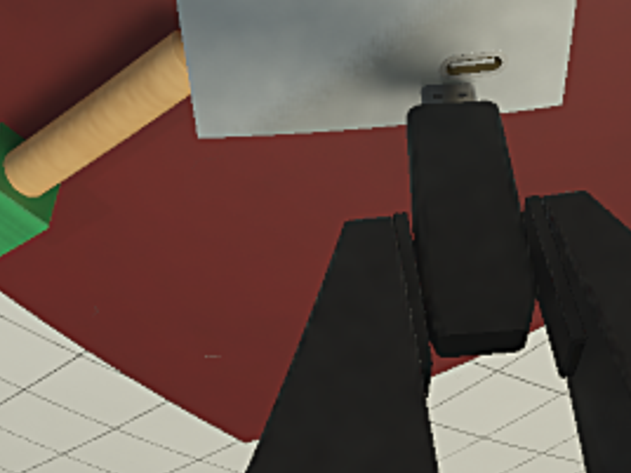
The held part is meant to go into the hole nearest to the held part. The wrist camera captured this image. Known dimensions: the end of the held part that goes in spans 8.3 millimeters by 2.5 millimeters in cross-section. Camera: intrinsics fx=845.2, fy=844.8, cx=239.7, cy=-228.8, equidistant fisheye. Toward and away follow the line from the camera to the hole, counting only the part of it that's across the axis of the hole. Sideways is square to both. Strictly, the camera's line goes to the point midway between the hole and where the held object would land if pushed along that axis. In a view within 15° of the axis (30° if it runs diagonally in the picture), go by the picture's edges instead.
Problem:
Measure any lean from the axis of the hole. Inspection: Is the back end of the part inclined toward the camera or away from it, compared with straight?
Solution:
The back end is inclined 5° toward the camera.

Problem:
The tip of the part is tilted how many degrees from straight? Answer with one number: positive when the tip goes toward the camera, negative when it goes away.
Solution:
-5°

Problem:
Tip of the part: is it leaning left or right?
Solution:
Right.

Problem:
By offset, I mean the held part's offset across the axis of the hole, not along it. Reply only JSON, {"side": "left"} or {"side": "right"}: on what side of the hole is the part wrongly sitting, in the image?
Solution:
{"side": "left"}

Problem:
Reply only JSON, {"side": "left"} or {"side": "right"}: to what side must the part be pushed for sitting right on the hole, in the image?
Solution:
{"side": "right"}

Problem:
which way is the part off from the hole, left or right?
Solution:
left

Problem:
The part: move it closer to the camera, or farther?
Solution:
Closer

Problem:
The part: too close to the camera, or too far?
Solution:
Too far
